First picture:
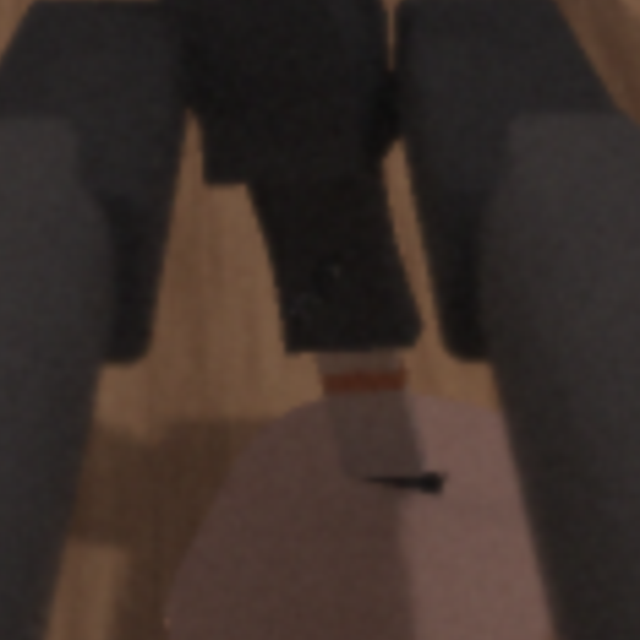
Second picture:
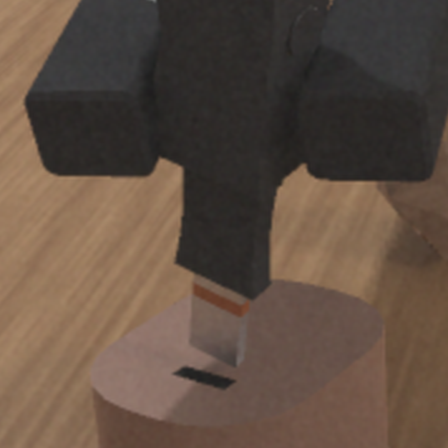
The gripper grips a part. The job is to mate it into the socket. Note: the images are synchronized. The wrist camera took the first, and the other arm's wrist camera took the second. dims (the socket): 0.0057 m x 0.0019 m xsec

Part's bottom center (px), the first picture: (386, 472)
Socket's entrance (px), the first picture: (398, 476)
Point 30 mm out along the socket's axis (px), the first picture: (389, 49)
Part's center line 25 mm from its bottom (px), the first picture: (294, 90)
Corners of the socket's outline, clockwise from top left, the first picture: (357, 456), (447, 475), (439, 495), (348, 476)
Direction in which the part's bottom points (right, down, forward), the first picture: [0.22, 0.95, 0.20]
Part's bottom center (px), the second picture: (216, 353)
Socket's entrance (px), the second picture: (204, 377)
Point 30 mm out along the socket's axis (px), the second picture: (176, 48)
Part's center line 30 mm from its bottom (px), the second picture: (239, 56)
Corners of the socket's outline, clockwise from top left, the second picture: (171, 374), (184, 365), (237, 380), (224, 390)
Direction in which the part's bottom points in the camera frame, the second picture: [-0.01, 0.79, 0.61]
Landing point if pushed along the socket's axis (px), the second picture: (217, 369)
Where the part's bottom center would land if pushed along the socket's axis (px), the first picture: (387, 494)
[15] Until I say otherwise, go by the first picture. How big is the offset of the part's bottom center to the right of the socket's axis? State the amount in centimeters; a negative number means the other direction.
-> -0.07
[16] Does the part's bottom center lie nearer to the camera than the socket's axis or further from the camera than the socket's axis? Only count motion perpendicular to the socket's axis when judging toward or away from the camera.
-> Nearer
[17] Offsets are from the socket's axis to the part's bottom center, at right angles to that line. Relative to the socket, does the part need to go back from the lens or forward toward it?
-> Back from the lens, 1.6 mm.
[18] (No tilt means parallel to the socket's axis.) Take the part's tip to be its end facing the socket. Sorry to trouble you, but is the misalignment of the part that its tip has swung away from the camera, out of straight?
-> No
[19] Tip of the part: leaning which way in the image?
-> Right
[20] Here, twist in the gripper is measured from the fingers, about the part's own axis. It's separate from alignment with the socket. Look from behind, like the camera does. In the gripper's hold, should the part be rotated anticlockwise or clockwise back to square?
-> It should be rotated anticlockwise by 19 degrees.
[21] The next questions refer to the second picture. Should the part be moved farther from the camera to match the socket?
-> No
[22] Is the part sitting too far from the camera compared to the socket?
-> Yes
